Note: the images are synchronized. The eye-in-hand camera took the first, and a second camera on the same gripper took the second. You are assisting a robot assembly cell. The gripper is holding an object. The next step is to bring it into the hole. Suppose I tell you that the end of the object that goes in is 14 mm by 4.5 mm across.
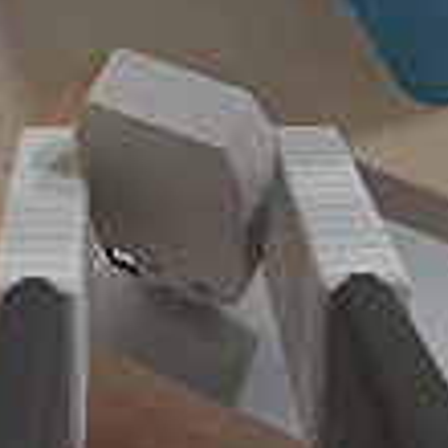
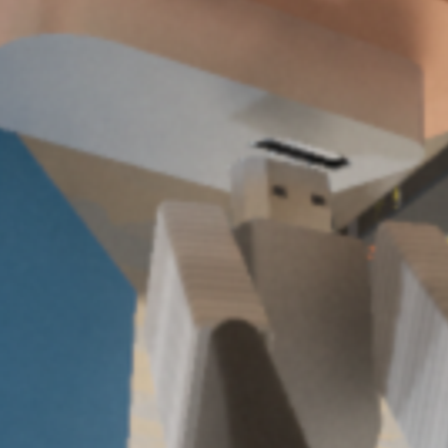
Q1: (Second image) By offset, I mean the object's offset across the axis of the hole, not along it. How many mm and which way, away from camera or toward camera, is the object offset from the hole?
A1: 4.8 mm toward the camera.

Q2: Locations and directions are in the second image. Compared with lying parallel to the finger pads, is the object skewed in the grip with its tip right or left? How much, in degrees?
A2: 4.6° left

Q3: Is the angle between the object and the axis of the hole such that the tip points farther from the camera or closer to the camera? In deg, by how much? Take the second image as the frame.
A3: 3.3° farther

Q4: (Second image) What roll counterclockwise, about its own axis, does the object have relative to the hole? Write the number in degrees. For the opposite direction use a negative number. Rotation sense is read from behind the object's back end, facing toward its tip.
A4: 1.6

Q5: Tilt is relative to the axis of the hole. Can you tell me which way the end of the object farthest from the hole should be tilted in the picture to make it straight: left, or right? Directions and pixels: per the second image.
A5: Left

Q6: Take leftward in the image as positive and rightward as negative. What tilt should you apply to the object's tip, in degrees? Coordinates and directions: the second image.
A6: -5.1°
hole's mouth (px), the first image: (155, 265)
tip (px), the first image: (186, 278)
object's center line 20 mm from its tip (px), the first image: (178, 192)
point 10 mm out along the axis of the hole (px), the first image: (156, 219)
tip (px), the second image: (284, 169)
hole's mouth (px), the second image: (305, 153)
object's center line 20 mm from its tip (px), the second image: (296, 326)
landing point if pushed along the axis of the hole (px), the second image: (285, 140)
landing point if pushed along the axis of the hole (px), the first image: (185, 294)

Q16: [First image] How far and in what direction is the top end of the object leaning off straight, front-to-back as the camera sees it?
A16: 4.6° toward the camera

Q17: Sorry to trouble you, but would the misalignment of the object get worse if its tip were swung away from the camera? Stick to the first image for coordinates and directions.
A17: Yes
